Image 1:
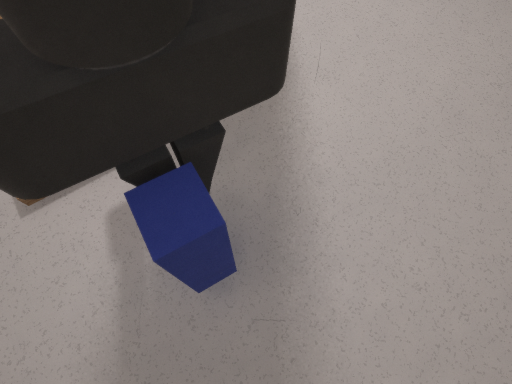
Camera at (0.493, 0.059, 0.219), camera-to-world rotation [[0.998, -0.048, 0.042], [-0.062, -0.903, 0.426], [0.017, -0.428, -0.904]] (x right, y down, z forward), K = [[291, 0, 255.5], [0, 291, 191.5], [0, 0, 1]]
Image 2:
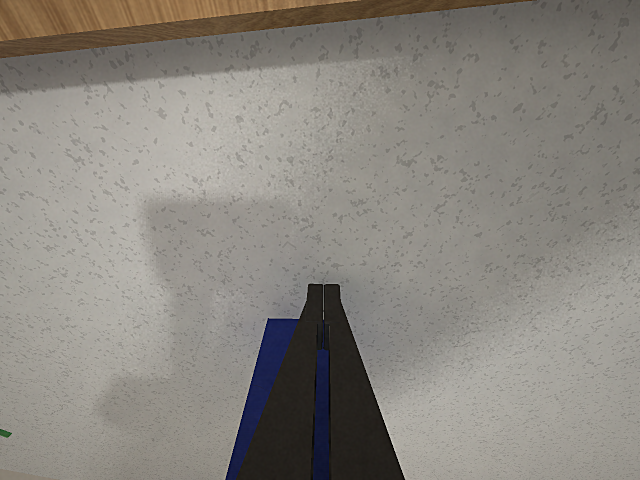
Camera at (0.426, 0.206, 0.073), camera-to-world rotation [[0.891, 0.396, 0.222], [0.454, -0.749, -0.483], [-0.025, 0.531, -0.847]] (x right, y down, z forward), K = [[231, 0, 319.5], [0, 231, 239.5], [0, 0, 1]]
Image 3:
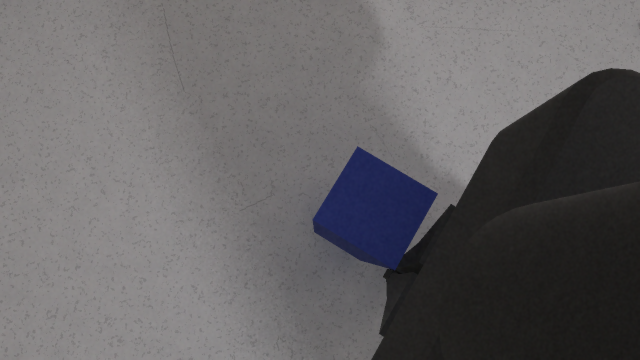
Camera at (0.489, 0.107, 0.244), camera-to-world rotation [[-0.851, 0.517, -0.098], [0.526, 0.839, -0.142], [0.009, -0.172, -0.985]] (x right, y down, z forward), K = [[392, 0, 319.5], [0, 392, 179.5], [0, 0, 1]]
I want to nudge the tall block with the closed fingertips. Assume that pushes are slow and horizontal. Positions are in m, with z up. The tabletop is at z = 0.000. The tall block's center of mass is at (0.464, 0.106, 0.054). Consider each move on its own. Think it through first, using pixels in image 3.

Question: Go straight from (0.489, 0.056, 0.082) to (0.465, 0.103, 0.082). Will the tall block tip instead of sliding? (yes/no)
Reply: Center of mass: (359, 218)
Path: (253, 143) to (359, 207)
The push is 0.082 m up, and the edge of the base is 0.017 m past the center of mass.
Tipping takes table friction over about 0.2, and most tables have more.
Answer: yes

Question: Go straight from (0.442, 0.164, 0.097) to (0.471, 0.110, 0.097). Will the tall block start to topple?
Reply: Center of mass: (359, 218)
Path: (508, 313) to (361, 227)
The push is 0.097 m up, and the edge of the base is 0.017 m past the center of mass.
Tipping takes table friction over about 0.2, and most tables have more.
Answer: Yes
